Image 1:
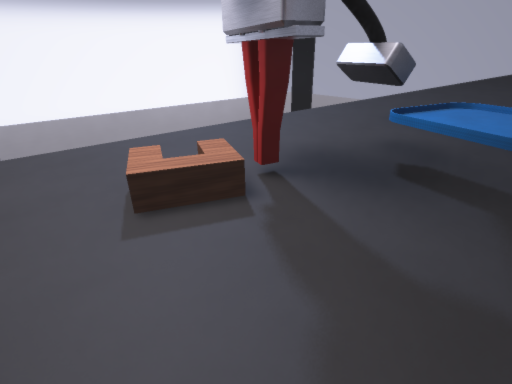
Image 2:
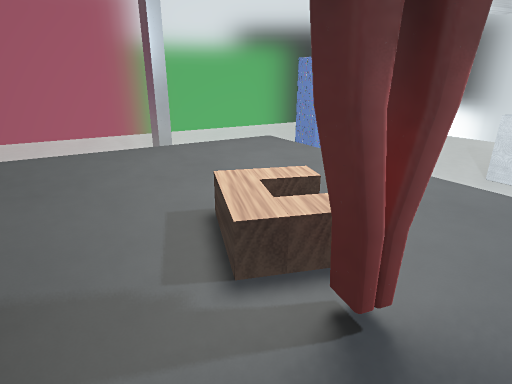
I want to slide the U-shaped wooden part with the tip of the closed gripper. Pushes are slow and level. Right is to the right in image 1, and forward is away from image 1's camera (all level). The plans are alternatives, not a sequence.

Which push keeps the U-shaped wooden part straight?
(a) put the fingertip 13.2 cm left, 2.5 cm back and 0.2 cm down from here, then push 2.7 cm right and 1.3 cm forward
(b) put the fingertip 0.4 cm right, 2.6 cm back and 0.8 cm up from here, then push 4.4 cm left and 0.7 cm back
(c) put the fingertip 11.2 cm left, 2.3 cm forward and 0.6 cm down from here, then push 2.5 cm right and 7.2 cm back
(b)

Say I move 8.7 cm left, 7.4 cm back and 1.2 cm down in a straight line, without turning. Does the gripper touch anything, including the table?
Yes.

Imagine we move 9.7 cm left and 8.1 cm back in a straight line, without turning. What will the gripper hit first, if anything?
The U-shaped wooden part

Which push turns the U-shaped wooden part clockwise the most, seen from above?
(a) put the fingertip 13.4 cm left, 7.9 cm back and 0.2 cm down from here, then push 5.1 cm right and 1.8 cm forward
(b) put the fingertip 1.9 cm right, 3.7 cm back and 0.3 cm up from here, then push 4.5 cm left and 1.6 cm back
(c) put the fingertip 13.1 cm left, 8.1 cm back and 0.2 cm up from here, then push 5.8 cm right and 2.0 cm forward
(b)

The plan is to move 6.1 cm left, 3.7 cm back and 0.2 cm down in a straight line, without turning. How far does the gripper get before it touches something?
About 2.5 cm

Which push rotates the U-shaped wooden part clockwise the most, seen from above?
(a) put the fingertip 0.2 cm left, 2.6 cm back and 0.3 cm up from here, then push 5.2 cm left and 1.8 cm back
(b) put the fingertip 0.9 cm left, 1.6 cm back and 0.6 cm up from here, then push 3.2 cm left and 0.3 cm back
(a)
